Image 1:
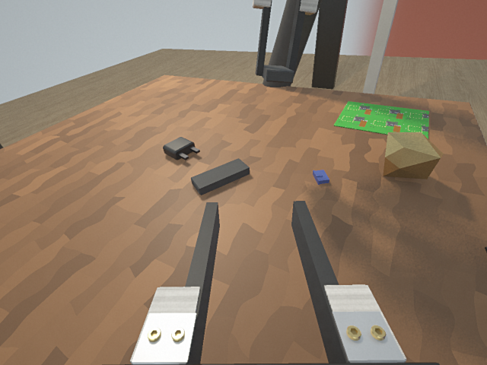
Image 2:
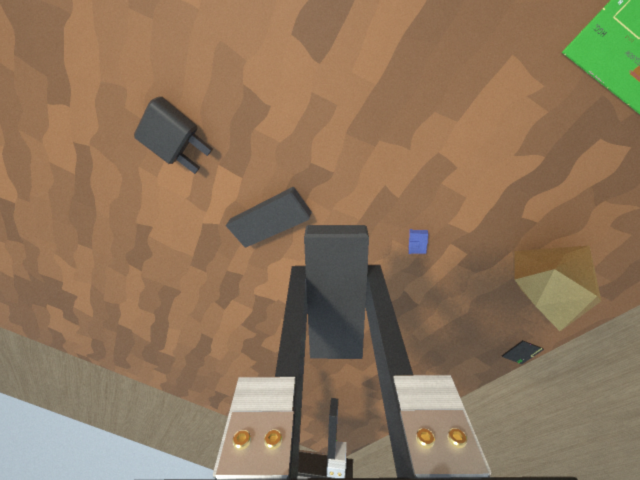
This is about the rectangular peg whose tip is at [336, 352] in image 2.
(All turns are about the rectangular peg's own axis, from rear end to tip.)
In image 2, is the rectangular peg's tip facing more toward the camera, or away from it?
Away
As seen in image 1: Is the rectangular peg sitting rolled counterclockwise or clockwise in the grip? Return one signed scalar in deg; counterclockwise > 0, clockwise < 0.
2
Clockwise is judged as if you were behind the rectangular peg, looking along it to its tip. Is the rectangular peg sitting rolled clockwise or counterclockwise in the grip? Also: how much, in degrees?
Clockwise, 2°
